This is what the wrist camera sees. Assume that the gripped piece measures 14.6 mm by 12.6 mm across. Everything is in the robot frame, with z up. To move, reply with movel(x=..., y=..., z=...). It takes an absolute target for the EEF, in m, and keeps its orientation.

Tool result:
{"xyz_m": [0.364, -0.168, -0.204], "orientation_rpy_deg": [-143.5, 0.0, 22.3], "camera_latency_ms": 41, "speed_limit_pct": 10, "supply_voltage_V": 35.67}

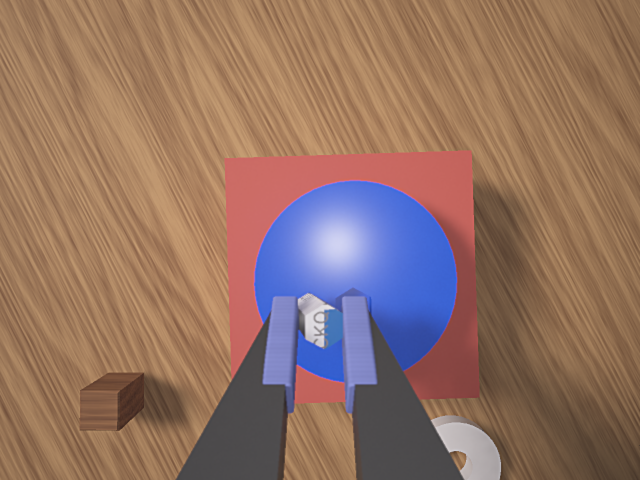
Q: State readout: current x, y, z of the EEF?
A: [0.364, -0.168, -0.204]
